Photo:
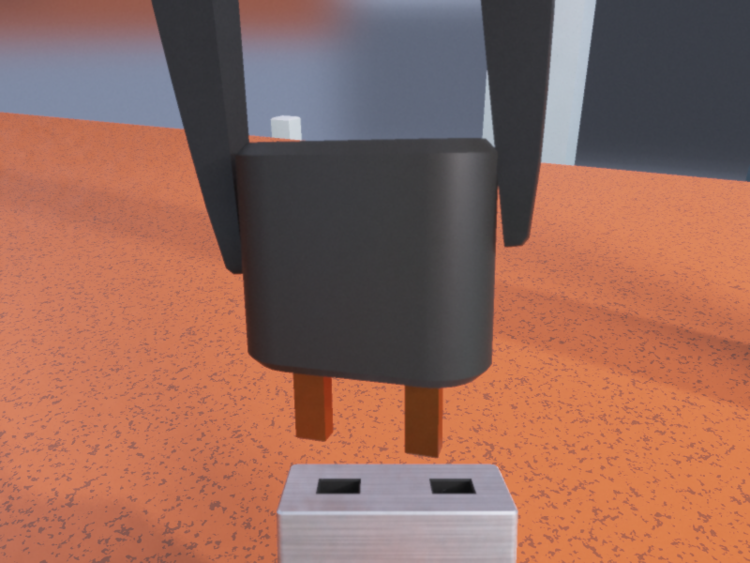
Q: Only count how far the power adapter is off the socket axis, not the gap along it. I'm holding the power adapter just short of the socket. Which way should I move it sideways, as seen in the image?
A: Right.

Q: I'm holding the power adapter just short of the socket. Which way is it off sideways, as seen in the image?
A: Left.

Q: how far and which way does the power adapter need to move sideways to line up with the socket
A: 5.4 mm right

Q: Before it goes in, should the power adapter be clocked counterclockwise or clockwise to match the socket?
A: counterclockwise

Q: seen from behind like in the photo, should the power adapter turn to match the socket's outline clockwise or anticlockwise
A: anticlockwise

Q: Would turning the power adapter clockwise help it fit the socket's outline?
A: No.

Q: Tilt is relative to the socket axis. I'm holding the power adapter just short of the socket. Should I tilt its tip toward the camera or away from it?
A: Toward the camera.

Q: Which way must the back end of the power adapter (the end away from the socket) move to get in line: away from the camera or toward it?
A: Away from the camera
